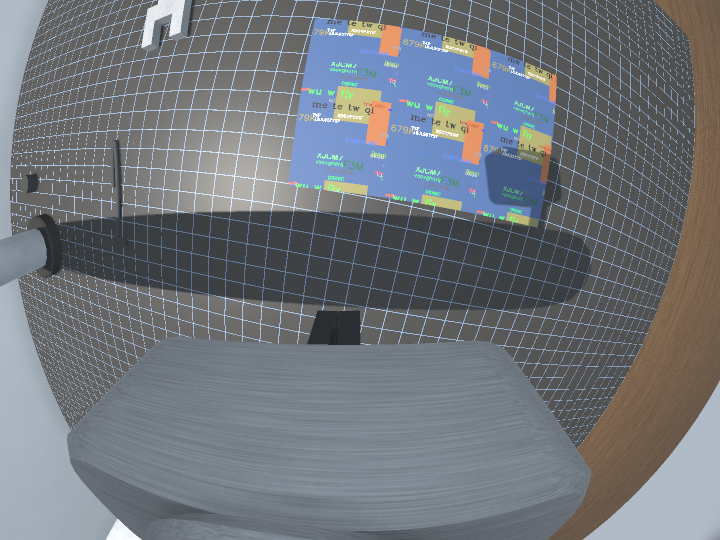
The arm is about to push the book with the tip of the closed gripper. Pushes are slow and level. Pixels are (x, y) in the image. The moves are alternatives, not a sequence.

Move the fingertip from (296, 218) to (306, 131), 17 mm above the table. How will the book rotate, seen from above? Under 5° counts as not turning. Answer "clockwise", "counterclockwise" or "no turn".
clockwise

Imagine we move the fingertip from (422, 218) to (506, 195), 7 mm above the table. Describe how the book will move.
It slides, and turns counterclockwise by about 10° (seen from above).

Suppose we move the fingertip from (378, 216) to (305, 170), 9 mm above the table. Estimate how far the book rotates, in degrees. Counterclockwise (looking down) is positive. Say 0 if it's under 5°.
-9

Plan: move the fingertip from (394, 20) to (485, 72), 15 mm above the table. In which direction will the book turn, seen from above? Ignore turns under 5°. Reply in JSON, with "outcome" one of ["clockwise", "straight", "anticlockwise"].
{"outcome": "clockwise"}

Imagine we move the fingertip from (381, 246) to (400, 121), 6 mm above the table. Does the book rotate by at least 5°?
Yes.
